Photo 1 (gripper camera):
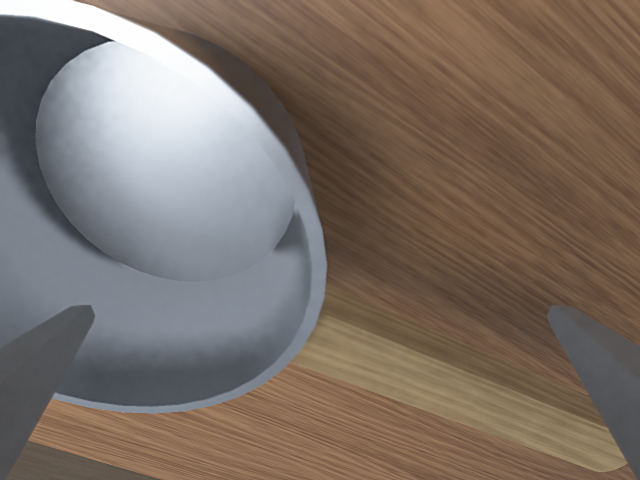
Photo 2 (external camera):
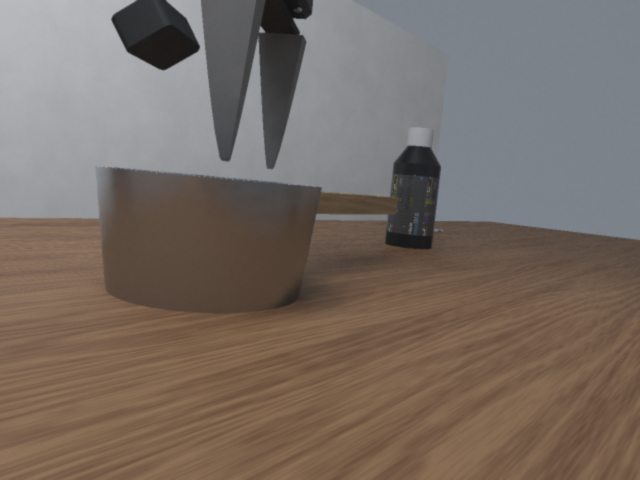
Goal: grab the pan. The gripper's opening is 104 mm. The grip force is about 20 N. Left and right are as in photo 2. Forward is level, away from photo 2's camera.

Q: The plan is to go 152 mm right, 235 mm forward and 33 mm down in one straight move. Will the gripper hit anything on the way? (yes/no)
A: yes
